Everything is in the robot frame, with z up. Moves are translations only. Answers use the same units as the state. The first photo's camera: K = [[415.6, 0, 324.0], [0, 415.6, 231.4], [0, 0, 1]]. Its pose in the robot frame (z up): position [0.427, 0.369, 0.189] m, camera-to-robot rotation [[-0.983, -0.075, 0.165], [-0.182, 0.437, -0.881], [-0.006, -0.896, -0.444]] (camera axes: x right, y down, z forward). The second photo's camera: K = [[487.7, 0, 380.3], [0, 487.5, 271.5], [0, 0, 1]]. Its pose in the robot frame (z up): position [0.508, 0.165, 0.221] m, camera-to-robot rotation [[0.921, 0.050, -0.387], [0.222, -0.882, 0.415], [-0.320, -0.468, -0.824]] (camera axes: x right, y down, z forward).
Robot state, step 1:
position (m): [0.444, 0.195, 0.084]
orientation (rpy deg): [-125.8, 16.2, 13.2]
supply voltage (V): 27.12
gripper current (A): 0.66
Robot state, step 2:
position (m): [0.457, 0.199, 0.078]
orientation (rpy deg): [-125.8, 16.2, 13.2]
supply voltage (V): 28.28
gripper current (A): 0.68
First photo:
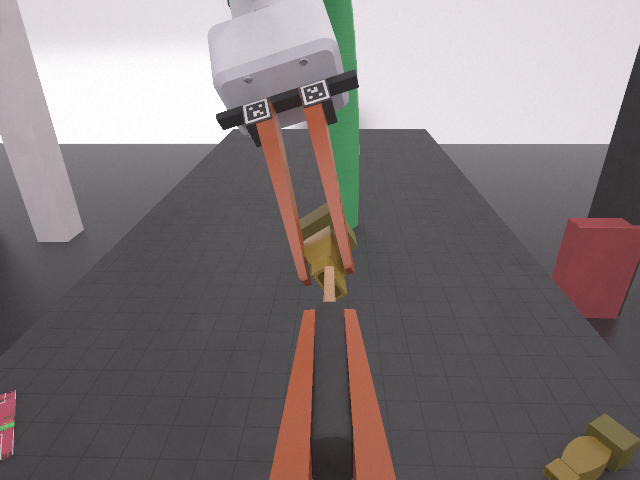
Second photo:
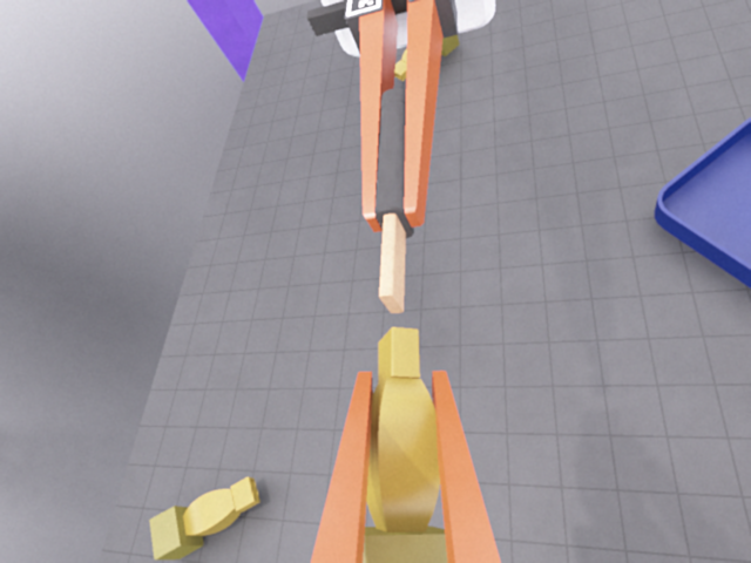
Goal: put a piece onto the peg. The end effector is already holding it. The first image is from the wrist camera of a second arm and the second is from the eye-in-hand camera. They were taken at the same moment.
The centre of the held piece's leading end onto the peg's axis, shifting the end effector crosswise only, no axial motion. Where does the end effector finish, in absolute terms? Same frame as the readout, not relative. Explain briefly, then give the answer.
Now at [0.457, 0.199, 0.078]
Move by [0.000, 0.000, 0.008]
x: 0.457 + 0.000 = 0.457
y: 0.199 + 0.000 = 0.199
z: 0.078 + 0.008 = 0.086
Answer: [0.457, 0.199, 0.086]
